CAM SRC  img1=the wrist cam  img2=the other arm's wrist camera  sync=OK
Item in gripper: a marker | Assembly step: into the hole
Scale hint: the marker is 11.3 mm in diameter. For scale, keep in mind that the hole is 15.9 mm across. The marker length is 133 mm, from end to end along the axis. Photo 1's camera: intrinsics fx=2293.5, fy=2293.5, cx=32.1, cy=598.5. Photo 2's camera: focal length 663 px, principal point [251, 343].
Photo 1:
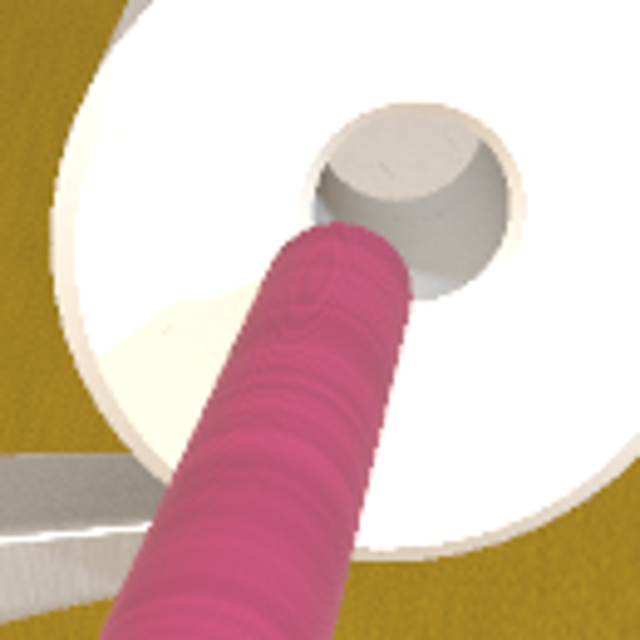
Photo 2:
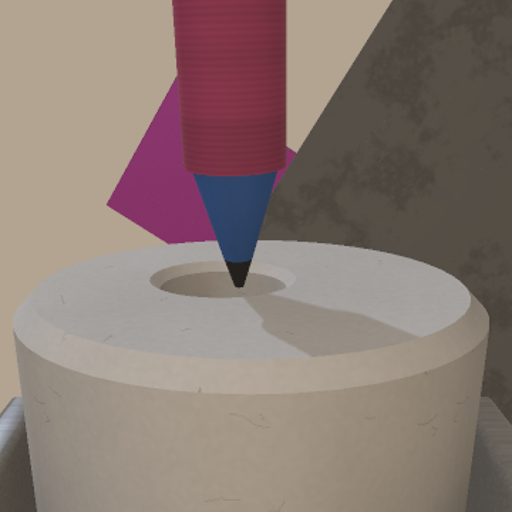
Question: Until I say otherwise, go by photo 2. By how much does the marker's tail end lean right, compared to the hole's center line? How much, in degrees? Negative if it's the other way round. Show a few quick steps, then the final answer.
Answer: Leading end at [239, 285]
20 mm back along its center line: [233, 107]
If it were straight, that would be at [238, 106]
The difference has a component of 5.1 px left
At about 9.39 px/mm, that's 5.1 / 9.39 = 0.5 mm
Its tail end leans asin(0.5 / 20) = 1° that way, so its leading end points right
Final answer: -1
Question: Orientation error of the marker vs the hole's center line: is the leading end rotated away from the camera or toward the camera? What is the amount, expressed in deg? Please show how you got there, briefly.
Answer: If it were straight, the marker would be seen about 75° from end-on
It's seen about 69° from end-on
Its tail end leans 75 - 69 = 6° toward the camera, so its leading end points away from the camera
Final answer: away, 6°
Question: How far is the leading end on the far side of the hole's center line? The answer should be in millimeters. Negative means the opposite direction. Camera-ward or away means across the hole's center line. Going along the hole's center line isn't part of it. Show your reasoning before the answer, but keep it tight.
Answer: Photo 2: leading end at [239, 285], hole at [223, 277]
Photo 1: leading end at [354, 247], hole at [411, 213]
Let g be the gap along the axis, d the offset away from photo 2's camera, and s the offset to the right in photo 2
s ≈ 1.9 mm
In photo 2 it looks -1.0 mm out along the axis: 0.97 g + 0.25 d = -1.0
In photo 1 it looks -4.9 mm across the axis (right is positive): 1.0 d + 0.01 s = -4.9
Solving: g = 0.2 mm, d = -4.9 mm
Final answer: -4.9
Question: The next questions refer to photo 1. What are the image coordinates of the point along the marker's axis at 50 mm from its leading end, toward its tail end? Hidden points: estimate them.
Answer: [281, 457]
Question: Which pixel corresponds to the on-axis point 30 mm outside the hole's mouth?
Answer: [425, 326]
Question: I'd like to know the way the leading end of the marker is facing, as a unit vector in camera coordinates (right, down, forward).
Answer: [0.22, -0.40, 0.89]
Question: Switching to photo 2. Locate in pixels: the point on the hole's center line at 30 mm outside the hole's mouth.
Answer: [219, 11]
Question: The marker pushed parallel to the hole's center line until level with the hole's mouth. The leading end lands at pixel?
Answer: [239, 287]
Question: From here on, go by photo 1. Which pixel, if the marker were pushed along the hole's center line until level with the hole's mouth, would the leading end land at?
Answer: [354, 246]
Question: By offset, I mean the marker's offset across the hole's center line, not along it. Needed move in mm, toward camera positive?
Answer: 2.2 mm
